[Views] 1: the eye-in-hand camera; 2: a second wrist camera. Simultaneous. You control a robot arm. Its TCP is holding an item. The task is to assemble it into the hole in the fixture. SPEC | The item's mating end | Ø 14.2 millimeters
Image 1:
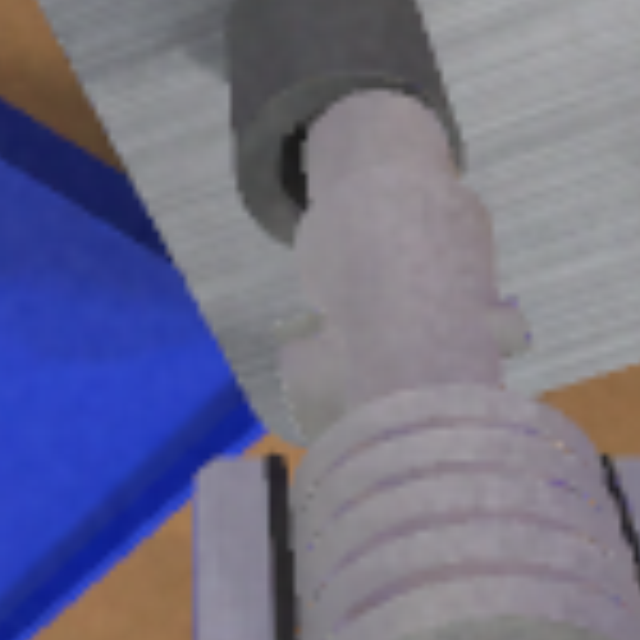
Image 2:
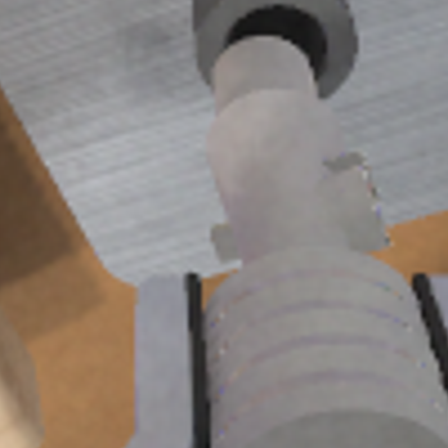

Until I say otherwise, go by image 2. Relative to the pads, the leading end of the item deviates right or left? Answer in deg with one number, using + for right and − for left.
0
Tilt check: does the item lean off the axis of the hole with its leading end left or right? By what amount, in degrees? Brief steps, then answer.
Leading end at [261, 75]
50 mm back along its center line: [320, 383]
If it were straight, that would be at [311, 382]
The difference has a component of 8.7 px right
At about 10.46 px/mm, that's 8.7 / 10.46 = 0.8 mm
Its tail end leans asin(0.8 / 50) = 1° that way, so its leading end points left
Answer: Left, 1°
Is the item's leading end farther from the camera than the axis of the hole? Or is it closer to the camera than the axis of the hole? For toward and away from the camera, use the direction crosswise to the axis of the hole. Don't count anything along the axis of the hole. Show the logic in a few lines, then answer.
Image 2: leading end at [261, 75], hole at [276, 51]
Image 1: leading end at [374, 148], hole at [350, 170]
Let g be the gap along the axis, d the offset away from image 2's camera, and s the offset to the right in image 2
s ≈ -2.8 mm
In image 2 it looks 3.0 mm out along the axis: 0.57 g + 0.82 d + 0.01 s = 3.0
In image 1 it looks -1.7 mm out along the axis: 0.59 g - 0.8 d = -1.7
Solving: g = 1.1 mm, d = 2.9 mm
Answer: Farther
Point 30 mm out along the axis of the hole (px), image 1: [393, 388]
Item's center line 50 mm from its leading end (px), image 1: [461, 582]
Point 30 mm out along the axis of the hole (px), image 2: [306, 200]
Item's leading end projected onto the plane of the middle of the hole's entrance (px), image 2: [260, 70]
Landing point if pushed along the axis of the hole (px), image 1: [373, 141]
